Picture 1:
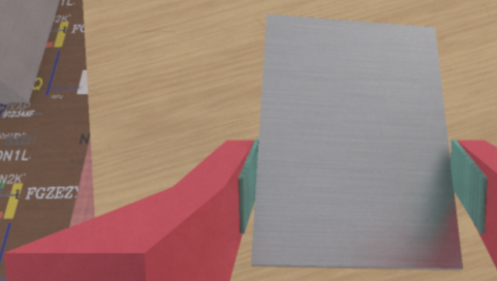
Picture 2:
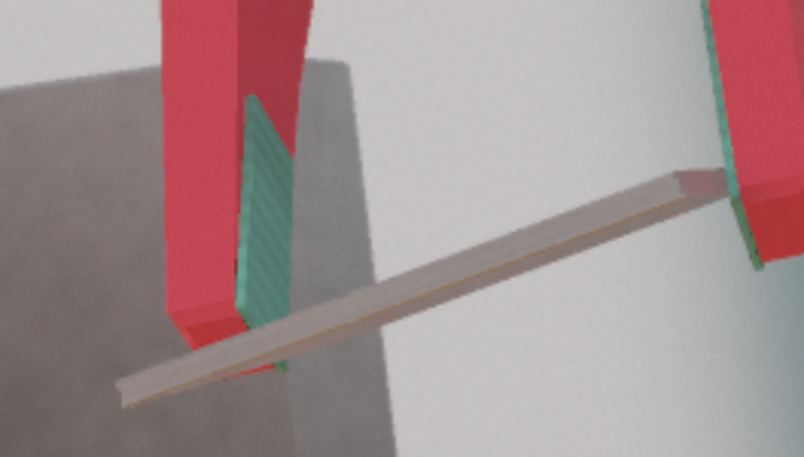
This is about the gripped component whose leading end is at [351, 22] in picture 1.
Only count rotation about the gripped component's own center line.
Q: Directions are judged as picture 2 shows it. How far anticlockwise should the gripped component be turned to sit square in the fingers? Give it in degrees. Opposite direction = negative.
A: -8.0
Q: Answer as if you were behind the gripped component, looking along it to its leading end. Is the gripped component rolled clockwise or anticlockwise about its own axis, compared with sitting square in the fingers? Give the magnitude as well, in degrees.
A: 8.0° clockwise
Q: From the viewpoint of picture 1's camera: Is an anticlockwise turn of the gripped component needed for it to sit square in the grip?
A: Yes
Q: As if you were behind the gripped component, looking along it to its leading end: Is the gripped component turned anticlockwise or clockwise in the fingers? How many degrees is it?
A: 8.0° clockwise
